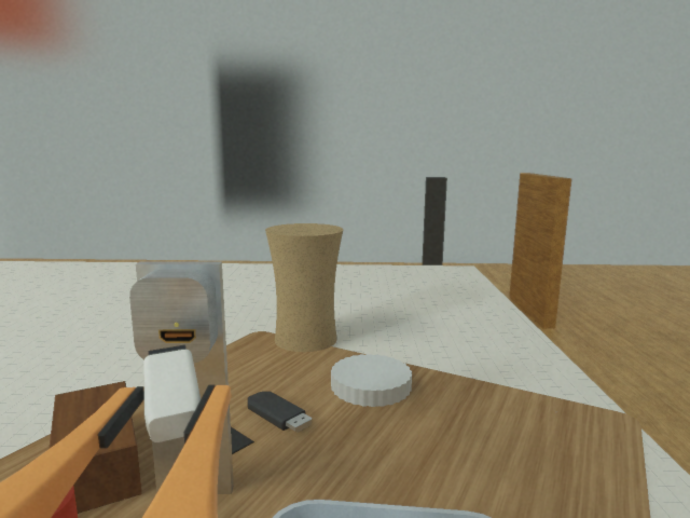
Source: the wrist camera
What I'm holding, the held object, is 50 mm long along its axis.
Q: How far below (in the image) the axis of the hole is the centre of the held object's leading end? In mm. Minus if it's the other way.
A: 1

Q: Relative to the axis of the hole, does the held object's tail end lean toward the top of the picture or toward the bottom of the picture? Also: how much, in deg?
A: Down, 5 degrees

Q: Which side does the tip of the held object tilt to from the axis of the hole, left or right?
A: Left

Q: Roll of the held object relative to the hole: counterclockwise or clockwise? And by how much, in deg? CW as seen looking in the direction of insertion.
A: Counterclockwise, 1 degree
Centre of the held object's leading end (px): (167, 352)
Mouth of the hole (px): (177, 336)
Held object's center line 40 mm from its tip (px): (173, 408)
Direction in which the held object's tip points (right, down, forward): [-0.37, -0.29, 0.88]
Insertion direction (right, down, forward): [-0.03, -0.22, 0.97]

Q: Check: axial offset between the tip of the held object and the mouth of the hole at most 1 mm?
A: No
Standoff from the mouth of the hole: 13 mm
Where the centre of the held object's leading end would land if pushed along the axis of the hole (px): (178, 339)
